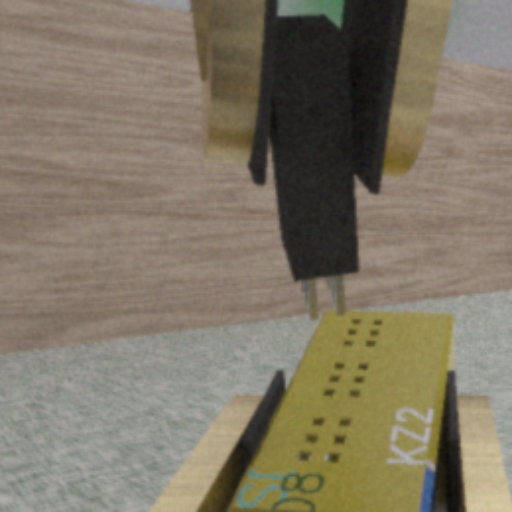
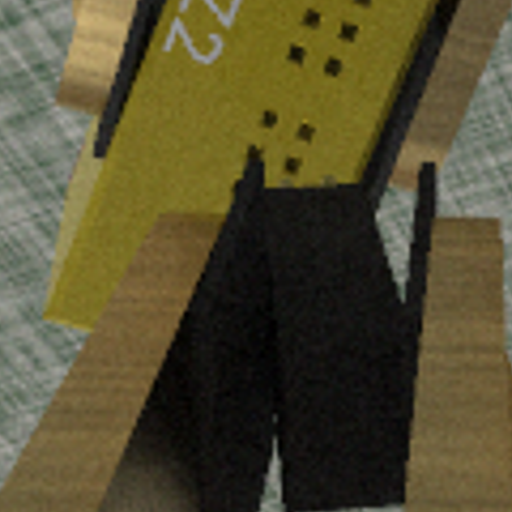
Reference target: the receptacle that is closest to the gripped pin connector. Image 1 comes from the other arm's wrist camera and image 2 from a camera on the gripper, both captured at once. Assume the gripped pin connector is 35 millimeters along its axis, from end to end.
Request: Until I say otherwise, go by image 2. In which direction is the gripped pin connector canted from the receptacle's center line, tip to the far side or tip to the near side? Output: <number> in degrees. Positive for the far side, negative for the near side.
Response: 5
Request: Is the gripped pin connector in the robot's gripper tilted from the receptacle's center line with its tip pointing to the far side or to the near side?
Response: far side
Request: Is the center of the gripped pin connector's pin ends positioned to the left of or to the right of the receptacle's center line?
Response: right
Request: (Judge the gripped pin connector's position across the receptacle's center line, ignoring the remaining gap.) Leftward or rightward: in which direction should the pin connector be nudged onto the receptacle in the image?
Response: Leftward
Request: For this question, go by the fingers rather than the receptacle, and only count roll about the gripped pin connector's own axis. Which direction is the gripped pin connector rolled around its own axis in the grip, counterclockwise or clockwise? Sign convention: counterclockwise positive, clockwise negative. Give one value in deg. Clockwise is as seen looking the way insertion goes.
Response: 1
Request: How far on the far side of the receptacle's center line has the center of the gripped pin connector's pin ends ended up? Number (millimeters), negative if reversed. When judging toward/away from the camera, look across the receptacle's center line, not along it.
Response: 1
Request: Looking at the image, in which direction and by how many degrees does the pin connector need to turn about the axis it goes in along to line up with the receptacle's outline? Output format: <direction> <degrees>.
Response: clockwise 23
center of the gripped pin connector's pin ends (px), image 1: [322, 302]
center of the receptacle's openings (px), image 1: [346, 379]
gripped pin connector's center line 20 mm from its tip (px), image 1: [310, 156]
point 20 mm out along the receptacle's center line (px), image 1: [335, 246]
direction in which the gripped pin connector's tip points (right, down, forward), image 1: [-0.01, 0.84, 0.54]
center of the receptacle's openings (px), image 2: [274, 160]
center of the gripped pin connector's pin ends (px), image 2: [308, 223]
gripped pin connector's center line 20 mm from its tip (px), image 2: [328, 326]
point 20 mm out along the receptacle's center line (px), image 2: [286, 264]
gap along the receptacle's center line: 12 mm
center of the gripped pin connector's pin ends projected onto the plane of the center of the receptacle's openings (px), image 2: [299, 162]
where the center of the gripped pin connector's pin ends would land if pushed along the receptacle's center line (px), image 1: [330, 380]
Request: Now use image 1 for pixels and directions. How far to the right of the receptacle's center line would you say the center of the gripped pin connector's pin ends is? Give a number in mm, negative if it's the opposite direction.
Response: -2
